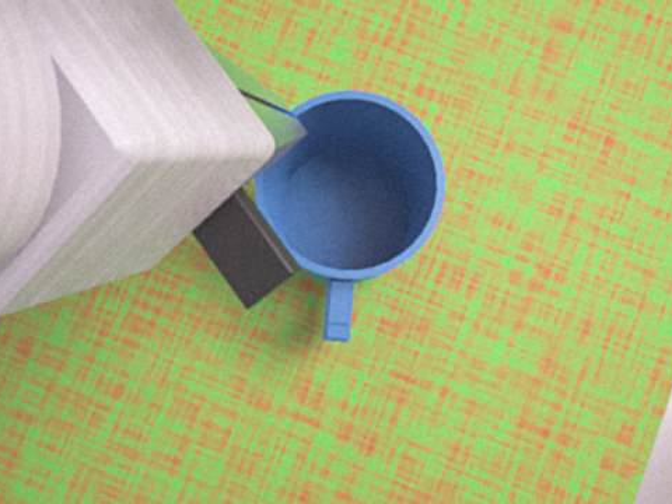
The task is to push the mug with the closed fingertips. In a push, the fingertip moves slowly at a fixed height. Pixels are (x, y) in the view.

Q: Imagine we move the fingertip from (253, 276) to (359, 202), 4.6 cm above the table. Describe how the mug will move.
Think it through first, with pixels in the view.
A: In the view, it goes mostly right.
The center of mass is at (345, 214).
The push's line passes through the center of mass.
Pushing right, through the center of mass, slides it with almost no turn.
Answer: It slides along with almost no turn.
